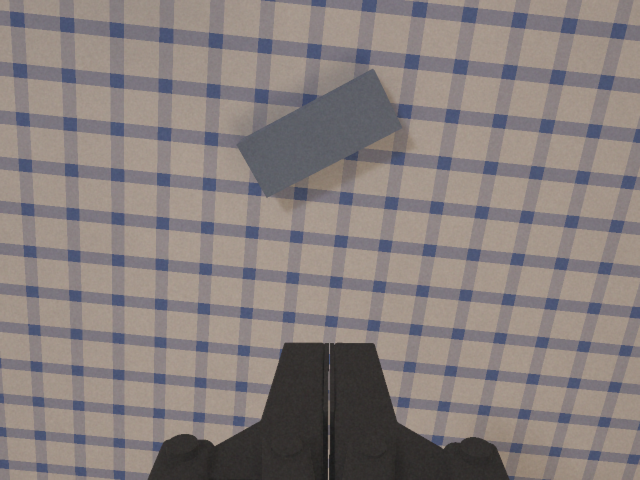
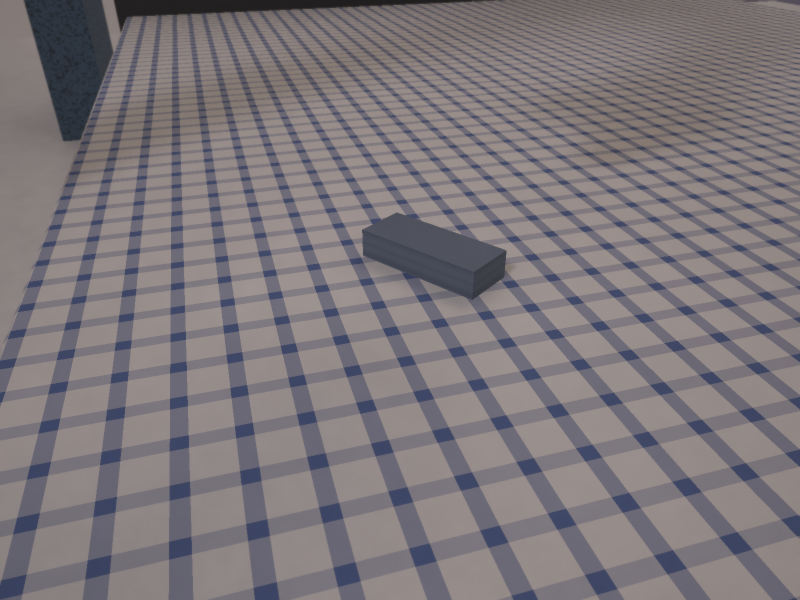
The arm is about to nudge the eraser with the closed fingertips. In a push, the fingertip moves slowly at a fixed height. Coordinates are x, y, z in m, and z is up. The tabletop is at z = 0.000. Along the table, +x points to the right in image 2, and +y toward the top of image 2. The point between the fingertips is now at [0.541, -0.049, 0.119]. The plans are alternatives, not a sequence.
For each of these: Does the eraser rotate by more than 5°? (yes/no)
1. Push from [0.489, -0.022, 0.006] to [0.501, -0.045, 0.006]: no
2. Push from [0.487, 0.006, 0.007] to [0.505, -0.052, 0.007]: yes
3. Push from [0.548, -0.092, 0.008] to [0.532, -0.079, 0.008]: no
